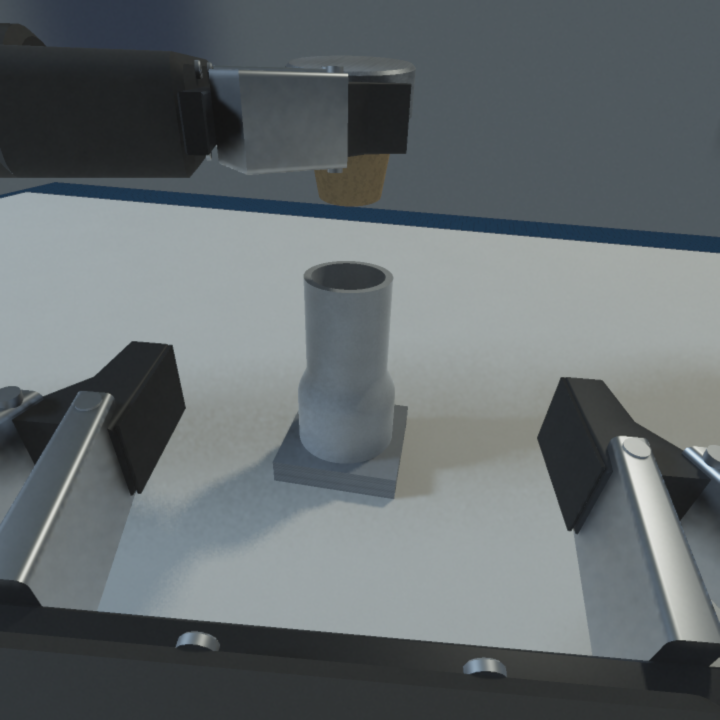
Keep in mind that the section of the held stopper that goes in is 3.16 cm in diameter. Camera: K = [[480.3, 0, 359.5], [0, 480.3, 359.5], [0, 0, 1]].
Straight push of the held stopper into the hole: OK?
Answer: No. Swing the held stopper's top 7° away from the camera, pivoting on its leading end. Then push it straight in.
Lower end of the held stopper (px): [350, 195]
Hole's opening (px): [348, 275]
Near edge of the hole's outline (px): [348, 289]
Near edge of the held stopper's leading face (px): [349, 206]
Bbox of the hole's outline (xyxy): [311, 263, 385, 289]
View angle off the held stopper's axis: 71°
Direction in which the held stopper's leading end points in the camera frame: [-0.02, 0.79, 0.61]
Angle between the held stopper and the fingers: 88°
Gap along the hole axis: 33.8 mm
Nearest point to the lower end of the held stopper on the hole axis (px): [349, 195]
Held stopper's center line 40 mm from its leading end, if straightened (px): [351, 78]
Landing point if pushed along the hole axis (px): [348, 275]
